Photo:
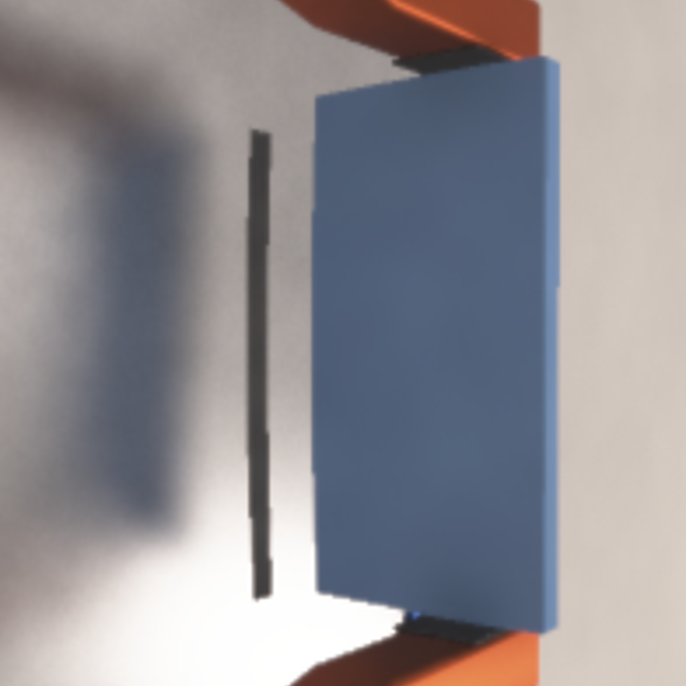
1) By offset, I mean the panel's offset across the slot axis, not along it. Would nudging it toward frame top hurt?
Yes
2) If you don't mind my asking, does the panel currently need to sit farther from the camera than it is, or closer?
farther
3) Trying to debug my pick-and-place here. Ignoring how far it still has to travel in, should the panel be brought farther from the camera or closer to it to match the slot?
Farther
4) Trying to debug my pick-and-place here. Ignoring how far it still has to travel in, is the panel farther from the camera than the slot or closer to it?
Closer
